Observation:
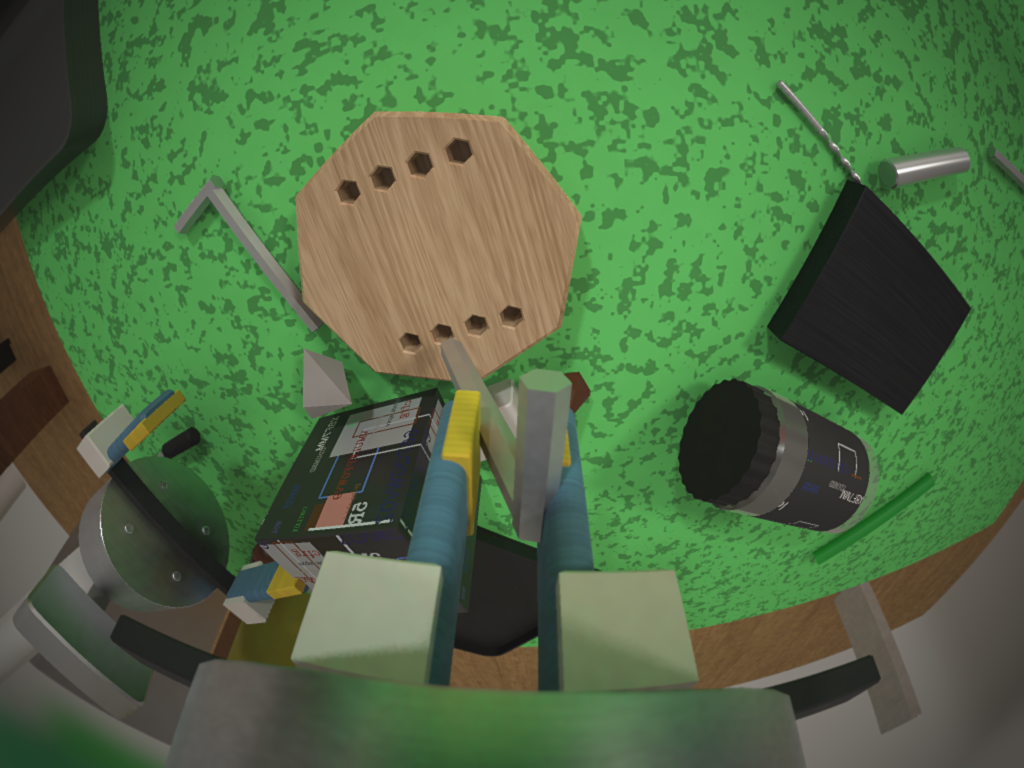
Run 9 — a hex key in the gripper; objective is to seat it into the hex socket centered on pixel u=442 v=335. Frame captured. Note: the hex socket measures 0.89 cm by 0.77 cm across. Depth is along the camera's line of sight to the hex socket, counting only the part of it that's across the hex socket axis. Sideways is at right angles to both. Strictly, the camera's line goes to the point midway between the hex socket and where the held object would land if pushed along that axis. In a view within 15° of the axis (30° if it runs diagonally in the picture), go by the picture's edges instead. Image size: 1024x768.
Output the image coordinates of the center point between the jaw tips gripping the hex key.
(507, 435)

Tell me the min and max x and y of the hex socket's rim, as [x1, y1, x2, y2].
[431, 325, 453, 344]

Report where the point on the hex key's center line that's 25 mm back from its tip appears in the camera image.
(466, 380)

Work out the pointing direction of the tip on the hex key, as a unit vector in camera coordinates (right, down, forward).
[-0.31, -0.45, 0.84]

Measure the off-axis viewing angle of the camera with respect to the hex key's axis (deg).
25

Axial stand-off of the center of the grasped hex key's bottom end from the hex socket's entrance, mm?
13.1 mm

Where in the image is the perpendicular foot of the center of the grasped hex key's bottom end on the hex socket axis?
(436, 352)

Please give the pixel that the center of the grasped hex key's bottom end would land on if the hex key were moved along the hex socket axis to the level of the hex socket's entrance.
(456, 331)

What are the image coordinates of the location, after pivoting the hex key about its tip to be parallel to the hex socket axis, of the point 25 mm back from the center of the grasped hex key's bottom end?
(438, 388)

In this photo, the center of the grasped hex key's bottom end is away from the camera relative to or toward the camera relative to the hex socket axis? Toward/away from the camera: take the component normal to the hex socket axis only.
toward

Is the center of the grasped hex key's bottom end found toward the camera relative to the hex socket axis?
yes

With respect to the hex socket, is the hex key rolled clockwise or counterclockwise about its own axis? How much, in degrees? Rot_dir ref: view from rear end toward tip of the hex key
19 degrees clockwise

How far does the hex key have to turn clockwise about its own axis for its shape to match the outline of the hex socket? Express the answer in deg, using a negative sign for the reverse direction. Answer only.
-19

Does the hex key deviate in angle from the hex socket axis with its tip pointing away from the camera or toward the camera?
away

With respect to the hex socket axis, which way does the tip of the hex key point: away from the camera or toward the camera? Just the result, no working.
away

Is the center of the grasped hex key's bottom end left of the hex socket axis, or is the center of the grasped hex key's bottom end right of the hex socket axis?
right

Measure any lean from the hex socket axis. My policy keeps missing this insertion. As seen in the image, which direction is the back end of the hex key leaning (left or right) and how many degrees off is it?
Right, 17 degrees

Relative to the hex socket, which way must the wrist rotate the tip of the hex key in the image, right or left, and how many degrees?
Right, 17 degrees
